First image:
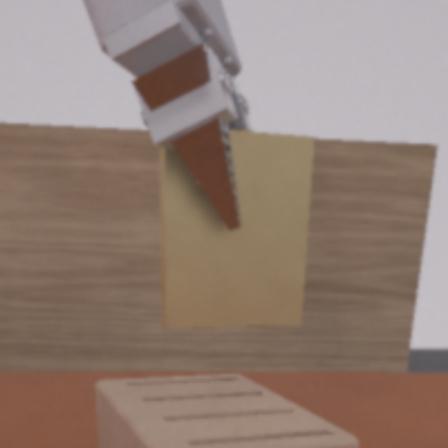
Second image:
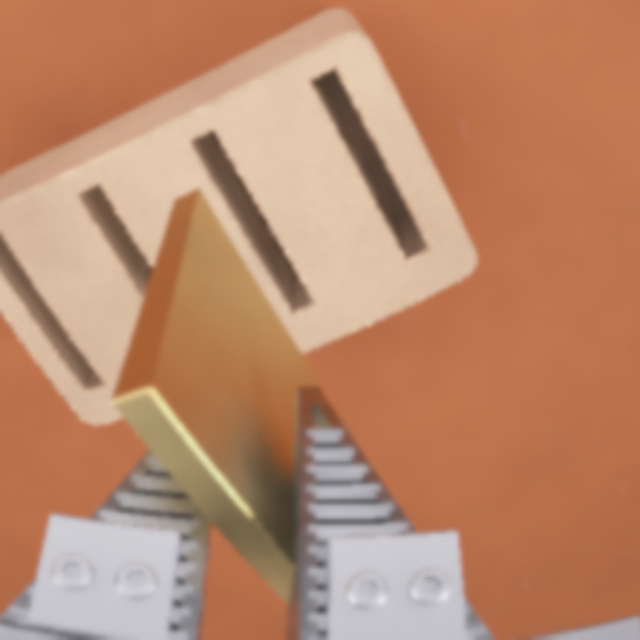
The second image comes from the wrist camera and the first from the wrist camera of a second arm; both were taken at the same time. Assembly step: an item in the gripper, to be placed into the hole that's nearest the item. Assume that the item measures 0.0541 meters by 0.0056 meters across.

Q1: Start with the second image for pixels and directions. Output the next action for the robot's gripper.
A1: It's lined up and straight, so guide it straight in.
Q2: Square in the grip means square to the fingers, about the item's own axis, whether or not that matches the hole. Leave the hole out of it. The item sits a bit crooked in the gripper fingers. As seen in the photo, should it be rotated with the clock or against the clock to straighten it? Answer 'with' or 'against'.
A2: with
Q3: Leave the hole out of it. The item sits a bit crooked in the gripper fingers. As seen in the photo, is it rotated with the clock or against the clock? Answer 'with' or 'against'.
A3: against
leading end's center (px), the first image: (233, 326)
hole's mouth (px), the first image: (230, 414)
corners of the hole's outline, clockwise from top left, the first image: (161, 416), (289, 408), (296, 411), (166, 420)
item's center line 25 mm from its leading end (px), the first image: (235, 254)
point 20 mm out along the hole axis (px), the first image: (232, 363)
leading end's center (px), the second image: (251, 297)
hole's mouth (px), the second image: (254, 227)
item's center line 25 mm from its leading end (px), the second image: (247, 367)
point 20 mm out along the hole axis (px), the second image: (253, 265)
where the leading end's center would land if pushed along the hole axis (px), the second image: (254, 227)
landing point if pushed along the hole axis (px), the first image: (230, 414)
